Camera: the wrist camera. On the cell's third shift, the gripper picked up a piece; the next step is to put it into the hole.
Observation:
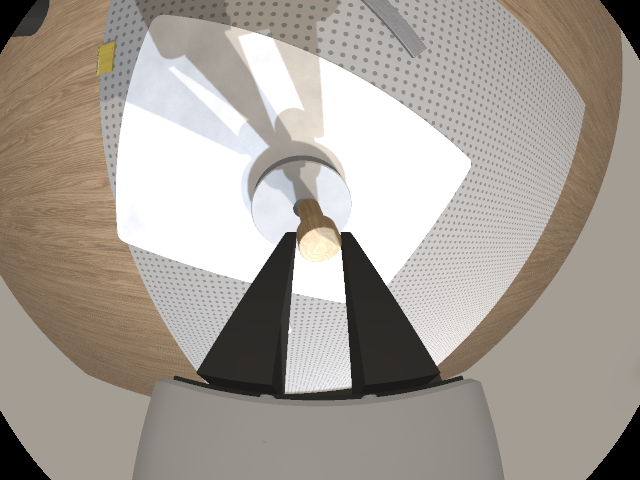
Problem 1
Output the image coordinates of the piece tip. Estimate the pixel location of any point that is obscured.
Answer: [308, 208]

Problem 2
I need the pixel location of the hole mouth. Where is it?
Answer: [304, 208]

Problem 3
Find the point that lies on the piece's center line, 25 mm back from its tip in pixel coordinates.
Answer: [313, 222]

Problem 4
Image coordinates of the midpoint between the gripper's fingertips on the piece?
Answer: [318, 234]

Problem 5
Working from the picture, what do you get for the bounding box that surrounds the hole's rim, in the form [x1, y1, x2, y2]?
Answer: [293, 198, 314, 217]

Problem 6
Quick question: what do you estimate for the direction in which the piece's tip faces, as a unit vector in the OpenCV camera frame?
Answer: [-0.18, -0.54, 0.82]

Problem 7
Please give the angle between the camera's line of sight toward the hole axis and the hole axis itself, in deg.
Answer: 28

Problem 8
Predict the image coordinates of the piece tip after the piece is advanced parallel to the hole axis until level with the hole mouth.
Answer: [308, 206]

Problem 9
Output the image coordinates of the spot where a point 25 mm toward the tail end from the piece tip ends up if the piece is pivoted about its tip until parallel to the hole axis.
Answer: [312, 222]

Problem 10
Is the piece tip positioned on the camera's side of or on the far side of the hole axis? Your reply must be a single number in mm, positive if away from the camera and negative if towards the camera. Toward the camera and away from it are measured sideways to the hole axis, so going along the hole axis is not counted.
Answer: -0.9

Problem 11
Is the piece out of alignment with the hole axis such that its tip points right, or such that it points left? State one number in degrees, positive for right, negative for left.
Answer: -2
